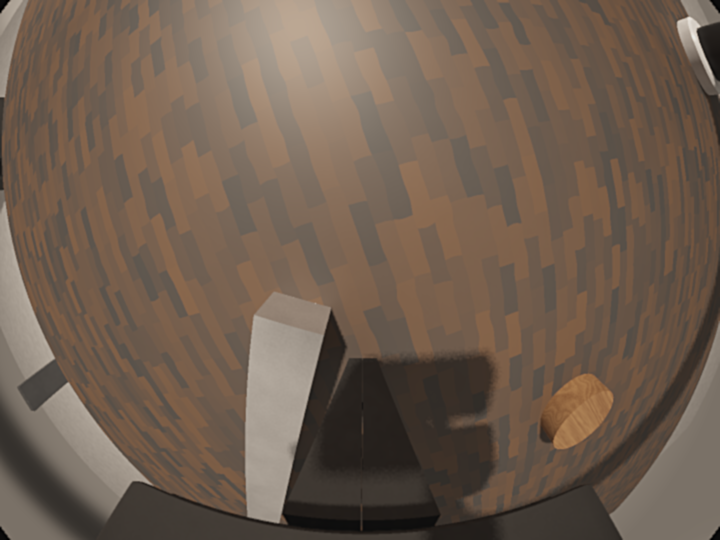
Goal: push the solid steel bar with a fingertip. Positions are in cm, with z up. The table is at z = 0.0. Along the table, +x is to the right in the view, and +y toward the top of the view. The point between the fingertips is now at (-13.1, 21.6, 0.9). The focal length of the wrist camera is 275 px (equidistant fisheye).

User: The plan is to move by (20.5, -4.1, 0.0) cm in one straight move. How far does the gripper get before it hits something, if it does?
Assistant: About 13.8 cm
